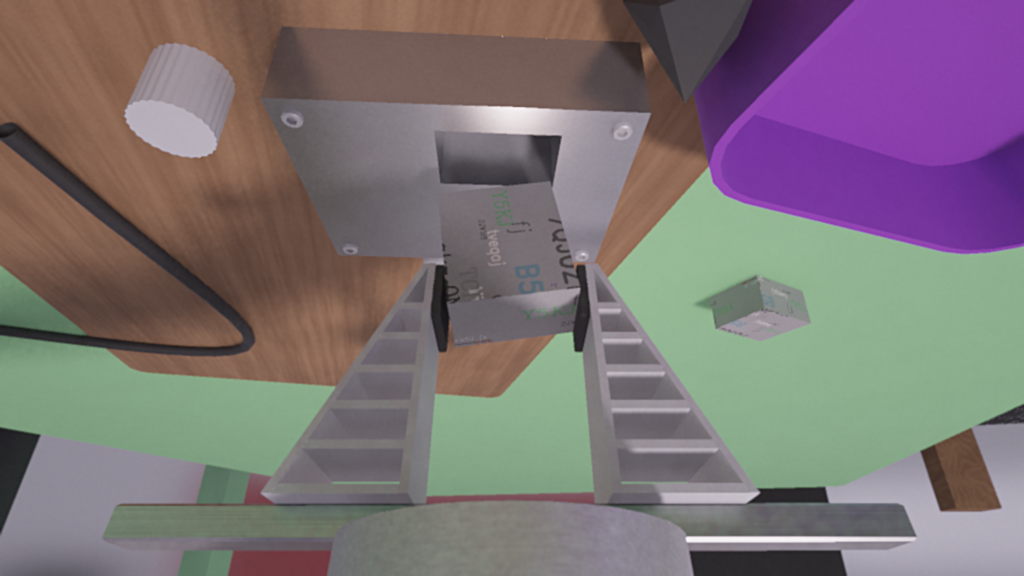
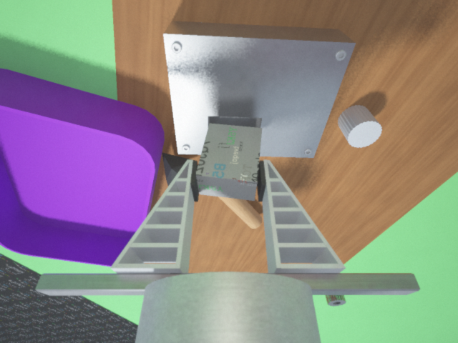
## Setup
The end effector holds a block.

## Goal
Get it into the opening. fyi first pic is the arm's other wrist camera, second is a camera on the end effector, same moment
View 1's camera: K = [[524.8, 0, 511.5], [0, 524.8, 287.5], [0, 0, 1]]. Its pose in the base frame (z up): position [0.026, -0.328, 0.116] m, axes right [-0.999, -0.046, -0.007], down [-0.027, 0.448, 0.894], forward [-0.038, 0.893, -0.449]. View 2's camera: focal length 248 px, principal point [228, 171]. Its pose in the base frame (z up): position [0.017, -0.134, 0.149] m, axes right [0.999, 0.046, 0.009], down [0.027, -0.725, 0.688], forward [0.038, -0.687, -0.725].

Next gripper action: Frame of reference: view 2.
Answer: Swing the block's rear end 9.2 degrees to the right and 10.5 degrees toward the viewer, pivoting on its leading end. Turn it 2.5 degrees clockwise, as seen from its rear end. Shift the block 5 mm away from the viewer. Then guide it straight in.
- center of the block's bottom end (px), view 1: [495, 212]
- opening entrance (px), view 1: [497, 161]
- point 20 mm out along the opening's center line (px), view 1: [495, 225]
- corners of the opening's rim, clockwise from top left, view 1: [433, 130], [562, 135], [552, 187], [440, 183]
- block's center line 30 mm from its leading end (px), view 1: [512, 305]
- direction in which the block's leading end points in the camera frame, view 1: [-0.14, -0.78, 0.60]
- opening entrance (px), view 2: [234, 131]
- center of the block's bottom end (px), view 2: [235, 136]
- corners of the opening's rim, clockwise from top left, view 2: [207, 115], [262, 117], [257, 146], [208, 144]
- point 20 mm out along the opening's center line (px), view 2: [234, 152]
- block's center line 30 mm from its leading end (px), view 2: [227, 181]
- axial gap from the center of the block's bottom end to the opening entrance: 13 mm
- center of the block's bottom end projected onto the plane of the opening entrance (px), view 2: [234, 124]
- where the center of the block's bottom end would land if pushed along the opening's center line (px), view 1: [496, 173]
